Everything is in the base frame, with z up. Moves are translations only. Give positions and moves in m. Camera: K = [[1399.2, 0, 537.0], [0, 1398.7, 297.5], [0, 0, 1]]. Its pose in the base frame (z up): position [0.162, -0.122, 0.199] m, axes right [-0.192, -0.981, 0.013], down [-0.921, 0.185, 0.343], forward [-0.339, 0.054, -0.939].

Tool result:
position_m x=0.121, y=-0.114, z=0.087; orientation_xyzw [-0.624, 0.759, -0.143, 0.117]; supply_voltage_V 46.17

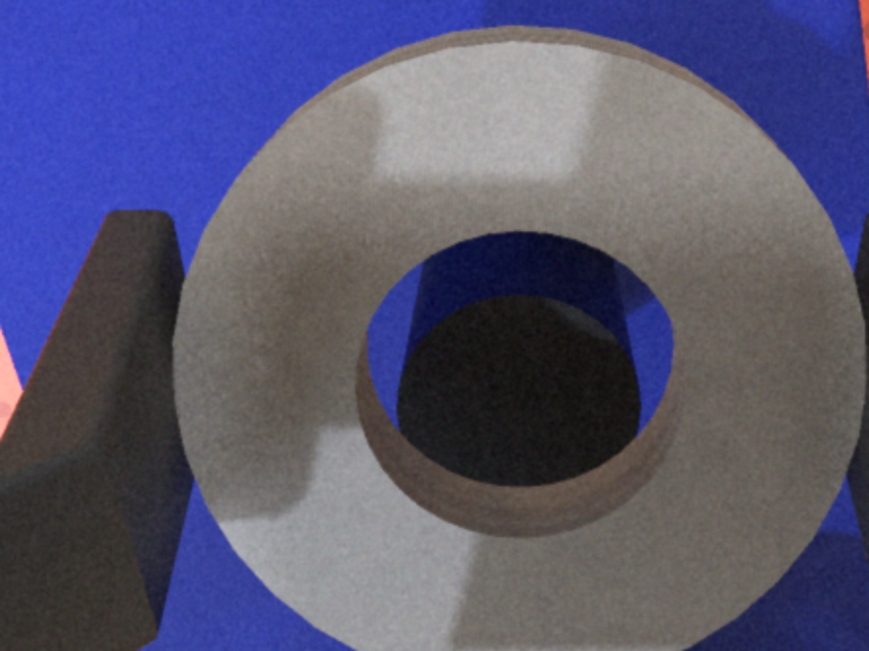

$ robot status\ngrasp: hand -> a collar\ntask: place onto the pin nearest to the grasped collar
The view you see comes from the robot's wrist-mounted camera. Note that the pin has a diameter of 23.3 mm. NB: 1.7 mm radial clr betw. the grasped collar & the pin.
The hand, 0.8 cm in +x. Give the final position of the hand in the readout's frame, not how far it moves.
x=0.129, y=-0.114, z=0.087
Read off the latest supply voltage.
46.17 V
